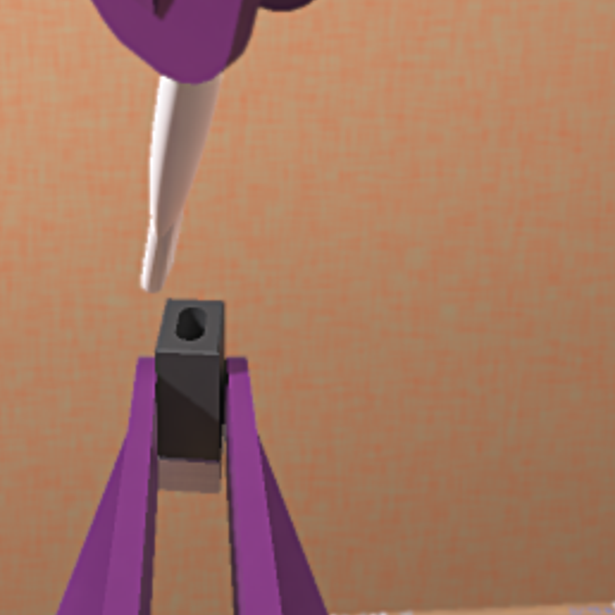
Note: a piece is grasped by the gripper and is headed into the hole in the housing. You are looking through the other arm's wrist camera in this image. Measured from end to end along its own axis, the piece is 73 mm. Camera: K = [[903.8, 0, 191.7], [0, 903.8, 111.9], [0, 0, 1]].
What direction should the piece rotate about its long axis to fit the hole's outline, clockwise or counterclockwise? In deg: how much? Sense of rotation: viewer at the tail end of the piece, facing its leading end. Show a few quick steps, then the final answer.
Across its leading end, its midline runs from (146, 268) to (167, 277)
Matched to the hole, that would run from (146, 271) to (168, 274)
So it's rolled about 13° clockwise
So: 13° counterclockwise
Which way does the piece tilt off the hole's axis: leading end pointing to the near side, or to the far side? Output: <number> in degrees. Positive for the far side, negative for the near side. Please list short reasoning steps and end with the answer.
If it were straight, the piece would be seen about 58° from end-on
It's seen about 27° from end-on
Its tail end leans 58 - 27 = 31° to the near side, so its leading end points to the far side
So: 31
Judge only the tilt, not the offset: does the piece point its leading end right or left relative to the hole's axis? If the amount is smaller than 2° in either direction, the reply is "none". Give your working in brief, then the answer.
Leading end at (157, 272)
30 mm back along its center line: (176, 168)
If it were straight, that would be at (151, 95)
The difference has a component of 23.4 px right
At about 7.21 px/mm, that's 23.4 / 7.21 = 3.2 mm
Its tail end leans asin(3.2 / 30) = 6° that way, so its leading end points left
So: Left
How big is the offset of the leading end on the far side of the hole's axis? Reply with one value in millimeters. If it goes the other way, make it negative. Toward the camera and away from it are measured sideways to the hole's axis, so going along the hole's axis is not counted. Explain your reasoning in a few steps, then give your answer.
Leading end at (157, 272), hole at (191, 323)
Gap along the axis ≈ 1.9 mm
Pushed straight in, it lands at (157, 283)
Its miss has a component of 41.4 px to the far side
Scale that way ≈ 3.71 px/mm
Offset = 41.4 / 3.71 = 11.2 mm
So: 11.2
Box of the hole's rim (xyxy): [175, 307, 206, 340]
